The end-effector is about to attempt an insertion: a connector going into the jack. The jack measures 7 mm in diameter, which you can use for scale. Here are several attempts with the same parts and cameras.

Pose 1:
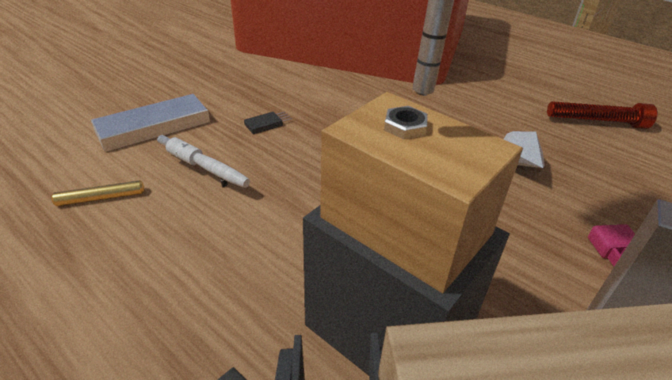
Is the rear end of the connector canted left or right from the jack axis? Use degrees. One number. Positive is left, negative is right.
-2

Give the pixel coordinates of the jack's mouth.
(406, 116)

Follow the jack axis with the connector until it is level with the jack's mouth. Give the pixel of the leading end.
(417, 121)

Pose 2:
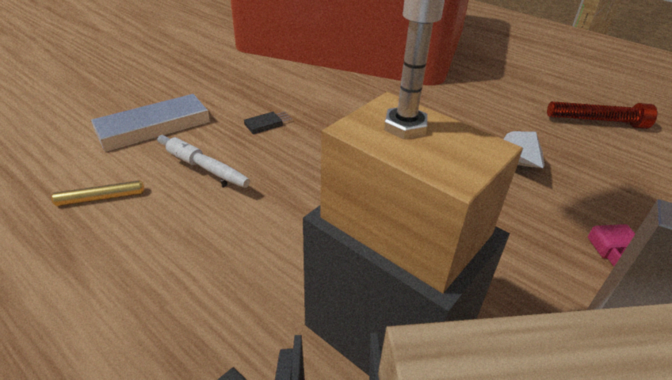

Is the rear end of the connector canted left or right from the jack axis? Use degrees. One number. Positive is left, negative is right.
0

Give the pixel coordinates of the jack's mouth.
(406, 116)

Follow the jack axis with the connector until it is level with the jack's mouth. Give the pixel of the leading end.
(406, 116)

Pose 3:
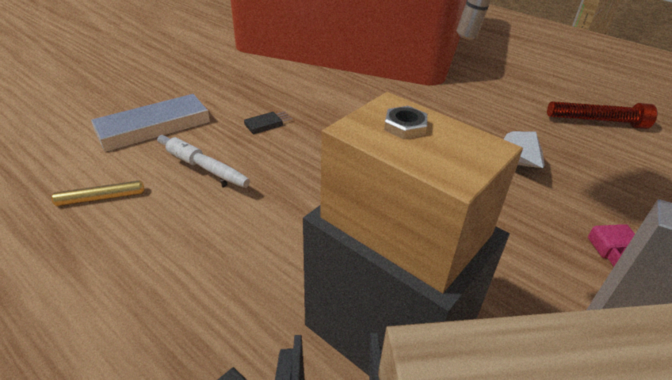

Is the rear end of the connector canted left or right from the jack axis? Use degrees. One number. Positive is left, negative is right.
-7

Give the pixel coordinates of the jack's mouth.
(406, 116)

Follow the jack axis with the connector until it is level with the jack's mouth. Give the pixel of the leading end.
(452, 99)

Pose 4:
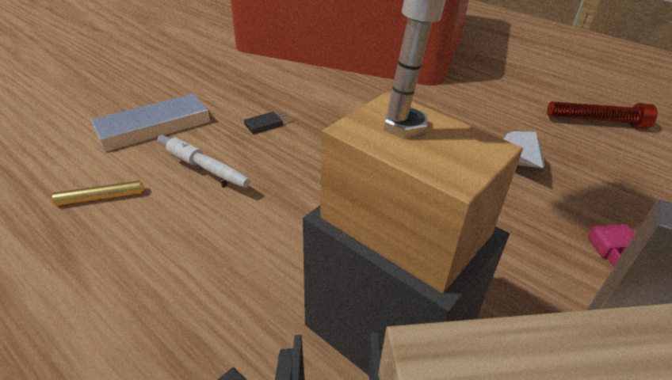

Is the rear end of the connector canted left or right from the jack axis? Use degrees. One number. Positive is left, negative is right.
-5

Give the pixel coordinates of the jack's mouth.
(406, 116)

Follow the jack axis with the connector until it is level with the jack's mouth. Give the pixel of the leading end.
(395, 123)

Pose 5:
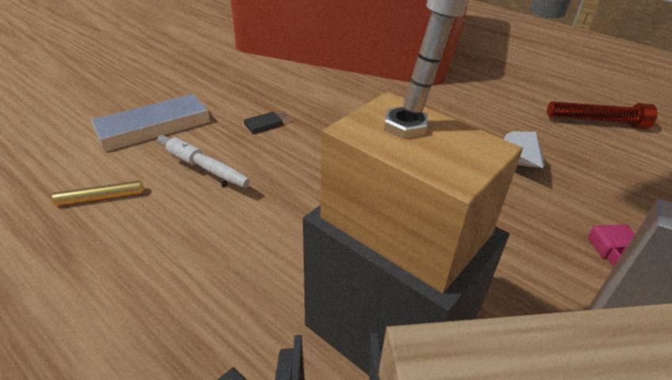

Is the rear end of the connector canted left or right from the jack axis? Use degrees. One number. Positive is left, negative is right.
-8

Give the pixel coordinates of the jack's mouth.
(406, 116)

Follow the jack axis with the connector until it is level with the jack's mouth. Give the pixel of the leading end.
(411, 115)

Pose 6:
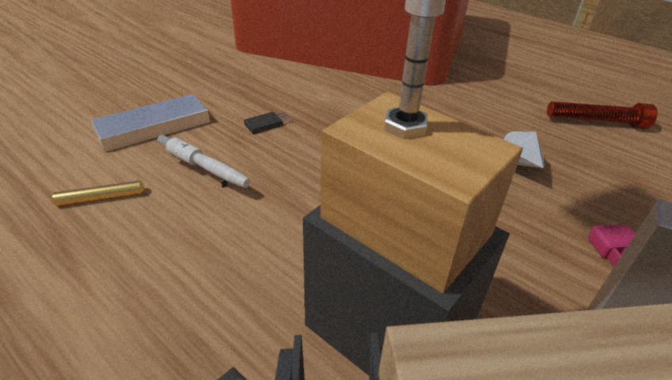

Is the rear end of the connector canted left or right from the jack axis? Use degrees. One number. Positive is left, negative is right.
0

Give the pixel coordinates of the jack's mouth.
(406, 116)

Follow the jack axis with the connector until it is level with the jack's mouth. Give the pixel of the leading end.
(407, 116)

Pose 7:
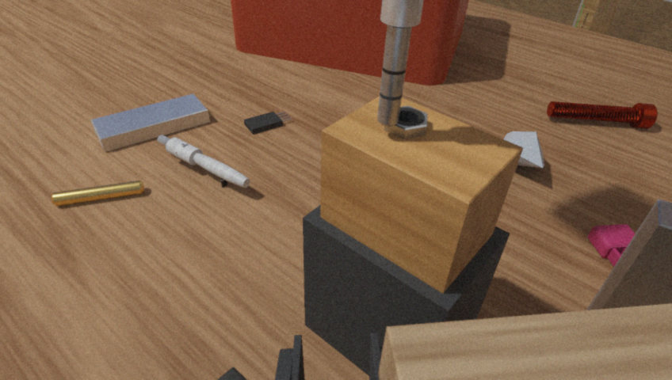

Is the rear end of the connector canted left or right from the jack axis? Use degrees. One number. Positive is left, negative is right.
0

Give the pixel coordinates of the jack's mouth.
(406, 116)

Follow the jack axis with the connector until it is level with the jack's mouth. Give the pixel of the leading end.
(387, 125)

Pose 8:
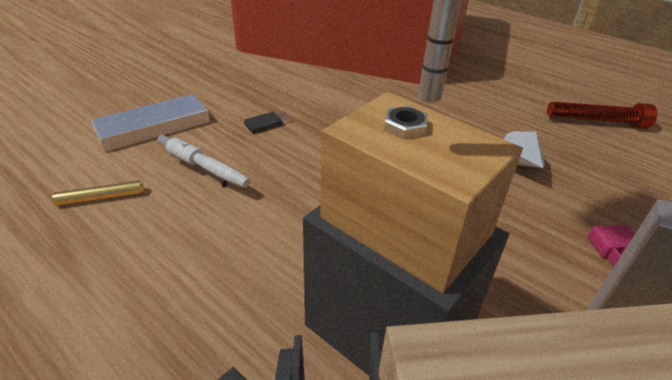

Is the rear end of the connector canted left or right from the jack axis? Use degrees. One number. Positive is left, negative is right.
0

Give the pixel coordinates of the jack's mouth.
(406, 116)

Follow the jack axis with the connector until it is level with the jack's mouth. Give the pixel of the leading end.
(422, 137)
